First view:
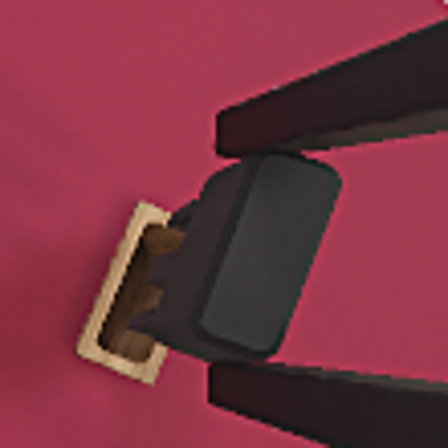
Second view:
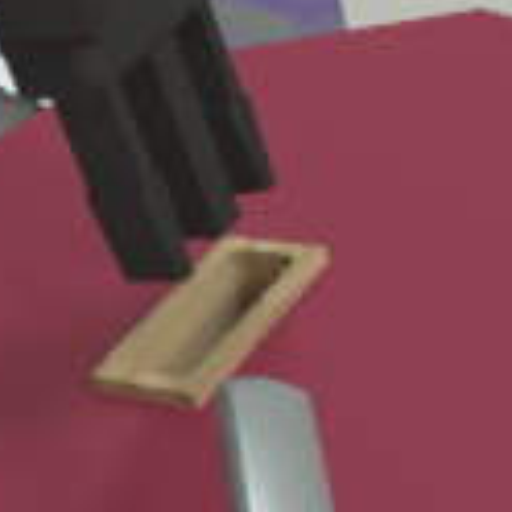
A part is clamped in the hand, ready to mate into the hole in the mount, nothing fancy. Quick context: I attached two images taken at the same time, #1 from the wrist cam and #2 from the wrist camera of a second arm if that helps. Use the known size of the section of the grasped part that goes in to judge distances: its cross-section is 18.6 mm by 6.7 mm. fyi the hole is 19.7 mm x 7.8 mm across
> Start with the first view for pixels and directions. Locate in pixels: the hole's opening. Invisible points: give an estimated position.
(146, 292)
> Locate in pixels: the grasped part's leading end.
(172, 279)
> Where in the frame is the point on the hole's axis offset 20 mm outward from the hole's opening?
(203, 288)
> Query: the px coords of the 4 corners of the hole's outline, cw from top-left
(147, 217), (200, 239), (145, 368), (92, 346)
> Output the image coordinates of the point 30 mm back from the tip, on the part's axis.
(244, 258)
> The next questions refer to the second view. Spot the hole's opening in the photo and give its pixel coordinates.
(210, 309)
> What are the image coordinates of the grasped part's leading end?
(203, 231)
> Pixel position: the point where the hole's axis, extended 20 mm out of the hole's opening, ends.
(153, 118)
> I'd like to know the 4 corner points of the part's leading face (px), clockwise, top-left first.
(218, 184), (277, 181), (185, 282), (125, 282)
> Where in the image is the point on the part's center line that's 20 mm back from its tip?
(124, 31)
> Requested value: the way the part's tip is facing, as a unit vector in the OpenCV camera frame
[0.37, 0.84, 0.40]
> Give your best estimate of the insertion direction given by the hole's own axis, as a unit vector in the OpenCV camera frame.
[0.28, 0.84, 0.47]
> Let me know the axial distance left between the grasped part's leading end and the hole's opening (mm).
7 mm
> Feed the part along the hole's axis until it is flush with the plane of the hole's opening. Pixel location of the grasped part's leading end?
(222, 298)
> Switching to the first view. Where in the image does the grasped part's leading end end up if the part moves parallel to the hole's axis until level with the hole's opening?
(153, 281)
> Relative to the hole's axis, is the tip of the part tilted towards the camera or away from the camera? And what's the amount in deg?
Away, 5.6 deg
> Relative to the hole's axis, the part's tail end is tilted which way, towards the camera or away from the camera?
Towards
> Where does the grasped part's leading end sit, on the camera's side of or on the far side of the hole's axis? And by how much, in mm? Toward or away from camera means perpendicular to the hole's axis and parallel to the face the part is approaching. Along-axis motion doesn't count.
Far side, 1 mm
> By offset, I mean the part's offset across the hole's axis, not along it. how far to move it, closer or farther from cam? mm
closer, 1 mm
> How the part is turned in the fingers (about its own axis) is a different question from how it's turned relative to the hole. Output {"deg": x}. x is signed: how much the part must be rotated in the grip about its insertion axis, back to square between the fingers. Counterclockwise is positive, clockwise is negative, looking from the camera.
{"deg": 19.2}
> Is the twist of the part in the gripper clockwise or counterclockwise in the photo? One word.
clockwise
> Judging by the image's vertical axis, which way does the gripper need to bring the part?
Down
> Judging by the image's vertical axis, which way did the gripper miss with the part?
Up
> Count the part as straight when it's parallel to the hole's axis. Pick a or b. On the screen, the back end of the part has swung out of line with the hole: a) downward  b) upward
b
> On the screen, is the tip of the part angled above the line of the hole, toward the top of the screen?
No
